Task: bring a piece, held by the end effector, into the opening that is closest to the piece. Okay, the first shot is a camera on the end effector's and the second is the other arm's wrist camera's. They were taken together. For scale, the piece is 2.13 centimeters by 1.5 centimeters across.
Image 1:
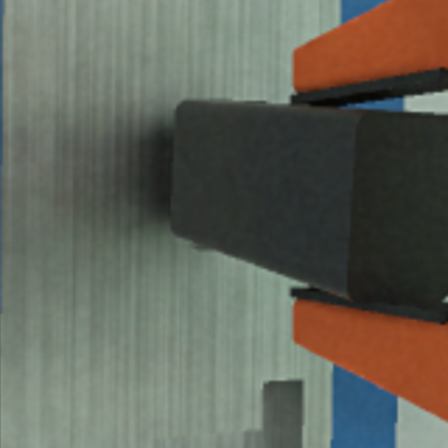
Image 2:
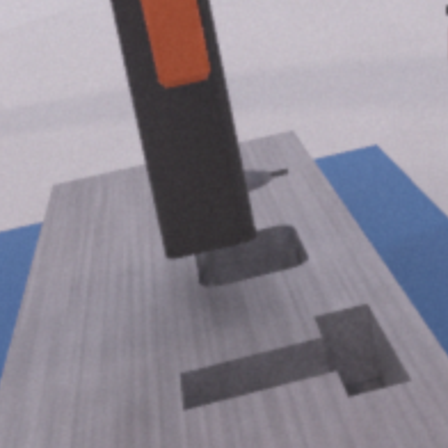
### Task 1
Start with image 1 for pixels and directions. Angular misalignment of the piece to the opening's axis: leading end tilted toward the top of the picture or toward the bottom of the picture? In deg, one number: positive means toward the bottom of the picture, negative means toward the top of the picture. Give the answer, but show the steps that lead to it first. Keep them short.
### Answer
Leading end at [217, 169]
50 mm back along its center line: [407, 207]
If it were straight, that would be at [408, 176]
The difference has a component of 31.0 px toward the bottom of the picture
At about 8.94 px/mm, that's 31.0 / 8.94 = 3.5 mm
Its rear end leans asin(3.5 / 50) = 4° that way, so its leading end points toward the top of the picture
Final answer: -4
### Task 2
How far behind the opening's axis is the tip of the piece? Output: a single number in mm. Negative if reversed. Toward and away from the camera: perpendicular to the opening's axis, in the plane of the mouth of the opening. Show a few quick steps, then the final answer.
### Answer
Image 1: leading end at [217, 169], opening at [234, 175]
Image 2: leading end at [207, 227], opening at [249, 253]
Let g be the gap along the axis, d the offset away from image 1's camera, and s the offset downward in image 1
s ≈ -0.8 mm
In image 1 it looks -2.8 mm out along the axis: 0.44 g + 0.9 d = -2.8
In image 2 it looks 5.7 mm out along the axis: 0.95 g - 0.31 s = 5.7
Solving: g = 5.7 mm, d = -5.9 mm
Final answer: -5.9
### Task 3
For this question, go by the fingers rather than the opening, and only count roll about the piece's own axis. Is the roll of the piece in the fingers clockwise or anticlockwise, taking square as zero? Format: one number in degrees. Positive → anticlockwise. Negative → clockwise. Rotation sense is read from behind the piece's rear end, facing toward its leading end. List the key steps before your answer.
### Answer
Across its leading end, its midline runs from [214, 237] to [220, 100]
Square in the fingers, that would run from [214, 237] to [220, 100]
So it's rolled about 0°
Final answer: 0
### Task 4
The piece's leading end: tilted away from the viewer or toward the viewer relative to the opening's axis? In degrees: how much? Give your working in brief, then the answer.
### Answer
If it were straight, the piece would be seen about 25° from end-on
It's seen about 26° from end-on
Its rear end leans 26 - 25 = 1° away from the viewer, so its leading end points toward the viewer
Final answer: 1° toward
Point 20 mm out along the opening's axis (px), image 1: [296, 178]
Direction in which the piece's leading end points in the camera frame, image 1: [-0.39, -0.11, 0.91]
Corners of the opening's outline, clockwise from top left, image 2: [192, 245], [291, 221], [312, 263], [200, 290]
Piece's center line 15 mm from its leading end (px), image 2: [189, 142]
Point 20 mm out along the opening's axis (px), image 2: [225, 139]
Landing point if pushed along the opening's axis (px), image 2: [214, 260]
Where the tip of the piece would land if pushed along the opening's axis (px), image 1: [201, 169]
